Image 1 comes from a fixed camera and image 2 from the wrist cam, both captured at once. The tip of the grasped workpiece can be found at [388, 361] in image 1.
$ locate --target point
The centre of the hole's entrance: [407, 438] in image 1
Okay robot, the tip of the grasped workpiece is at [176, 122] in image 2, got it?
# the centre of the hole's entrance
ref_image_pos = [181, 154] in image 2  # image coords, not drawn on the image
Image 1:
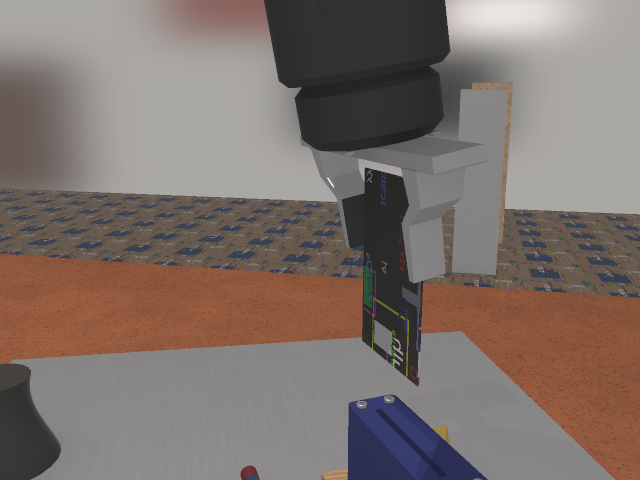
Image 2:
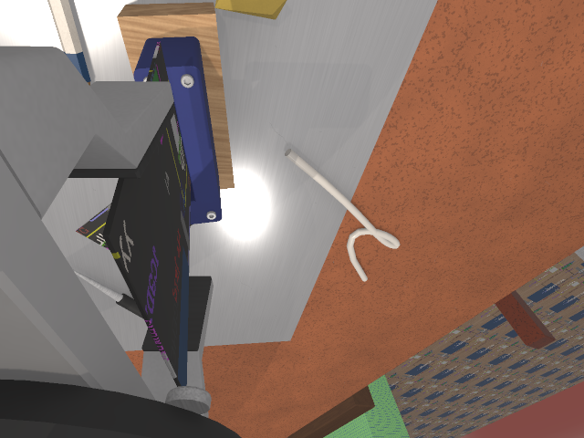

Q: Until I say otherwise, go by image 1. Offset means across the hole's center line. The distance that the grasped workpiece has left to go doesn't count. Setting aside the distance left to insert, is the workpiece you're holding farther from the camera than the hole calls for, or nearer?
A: Farther

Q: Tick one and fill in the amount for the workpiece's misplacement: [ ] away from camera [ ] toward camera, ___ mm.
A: Away from camera, 25.5 mm
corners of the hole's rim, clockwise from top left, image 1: [374, 409], [381, 408], [447, 474], [440, 476]
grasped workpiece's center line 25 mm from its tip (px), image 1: [389, 310]
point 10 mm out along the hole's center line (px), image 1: [408, 417]
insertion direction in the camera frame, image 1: [0.00, 0.97, 0.23]
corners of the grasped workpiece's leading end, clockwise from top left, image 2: [158, 46], [161, 46], [190, 180], [188, 180]
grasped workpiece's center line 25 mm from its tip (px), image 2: [173, 159]
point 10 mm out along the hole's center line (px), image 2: [180, 166]
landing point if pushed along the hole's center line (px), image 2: [179, 96]
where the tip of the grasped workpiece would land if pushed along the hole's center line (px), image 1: [386, 408]

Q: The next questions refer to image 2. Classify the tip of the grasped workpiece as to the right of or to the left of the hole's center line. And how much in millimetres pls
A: 2.8 mm left

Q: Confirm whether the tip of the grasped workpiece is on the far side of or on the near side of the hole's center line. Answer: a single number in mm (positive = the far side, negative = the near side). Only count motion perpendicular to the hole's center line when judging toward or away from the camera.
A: -27.1

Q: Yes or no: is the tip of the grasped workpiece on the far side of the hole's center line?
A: no
